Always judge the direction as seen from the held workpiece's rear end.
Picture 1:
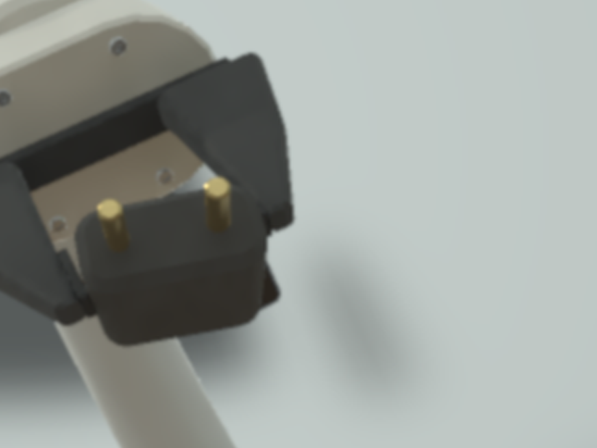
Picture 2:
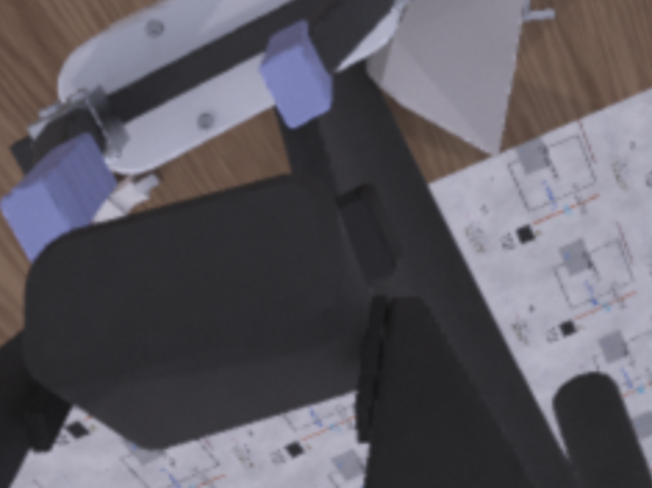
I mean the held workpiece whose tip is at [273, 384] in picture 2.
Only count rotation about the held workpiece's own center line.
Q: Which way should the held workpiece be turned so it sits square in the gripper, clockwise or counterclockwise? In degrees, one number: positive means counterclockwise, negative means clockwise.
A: -14.3
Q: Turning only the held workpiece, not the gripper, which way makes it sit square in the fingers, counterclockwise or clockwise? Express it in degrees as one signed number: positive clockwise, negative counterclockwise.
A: 14.3
